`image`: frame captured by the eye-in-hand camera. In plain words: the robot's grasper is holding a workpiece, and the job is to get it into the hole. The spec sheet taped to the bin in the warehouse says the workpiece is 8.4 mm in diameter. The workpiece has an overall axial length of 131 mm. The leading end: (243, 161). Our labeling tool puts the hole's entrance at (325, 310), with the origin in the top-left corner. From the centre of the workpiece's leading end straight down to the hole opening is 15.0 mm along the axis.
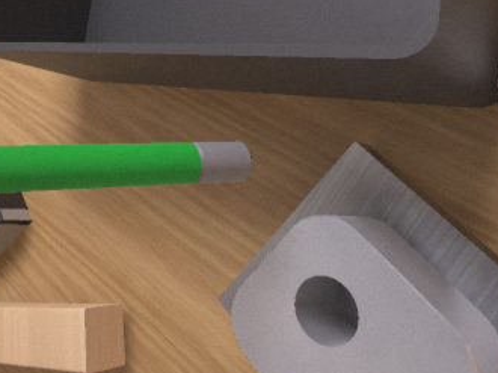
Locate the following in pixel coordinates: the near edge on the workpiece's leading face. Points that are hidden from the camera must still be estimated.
(252, 159)
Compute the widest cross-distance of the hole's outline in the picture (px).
75
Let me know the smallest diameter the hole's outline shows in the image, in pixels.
60
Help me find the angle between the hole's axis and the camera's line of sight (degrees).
25
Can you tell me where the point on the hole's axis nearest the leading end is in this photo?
(293, 318)
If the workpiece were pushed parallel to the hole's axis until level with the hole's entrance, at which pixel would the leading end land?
(276, 166)
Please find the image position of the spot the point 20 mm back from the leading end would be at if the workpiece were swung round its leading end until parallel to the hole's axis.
(190, 152)
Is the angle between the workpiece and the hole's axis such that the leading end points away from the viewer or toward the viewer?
Toward
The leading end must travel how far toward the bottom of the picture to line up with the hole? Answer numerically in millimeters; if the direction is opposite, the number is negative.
+30.3
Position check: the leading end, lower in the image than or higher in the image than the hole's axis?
Higher
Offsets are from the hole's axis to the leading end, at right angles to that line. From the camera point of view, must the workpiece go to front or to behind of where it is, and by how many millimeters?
To front, 7.7 mm
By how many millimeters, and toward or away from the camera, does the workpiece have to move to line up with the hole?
7.7 mm toward the camera.
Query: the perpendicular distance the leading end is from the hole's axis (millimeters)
31.3
